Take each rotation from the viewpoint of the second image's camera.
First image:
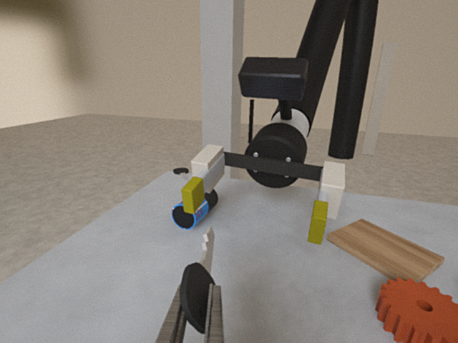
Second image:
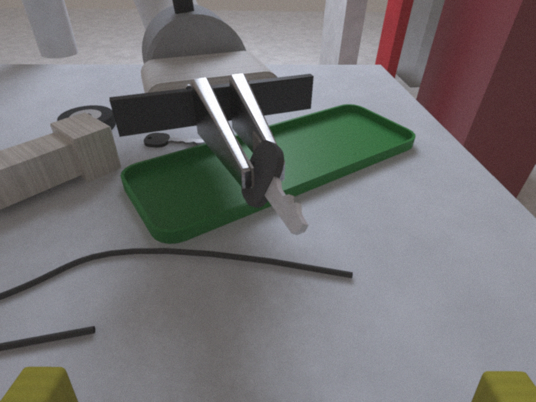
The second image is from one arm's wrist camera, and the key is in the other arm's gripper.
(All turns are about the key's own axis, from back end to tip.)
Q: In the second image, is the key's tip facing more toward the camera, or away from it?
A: toward

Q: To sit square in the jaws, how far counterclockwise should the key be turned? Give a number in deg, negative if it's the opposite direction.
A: +30

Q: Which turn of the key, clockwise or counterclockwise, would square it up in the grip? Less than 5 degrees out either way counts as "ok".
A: counterclockwise
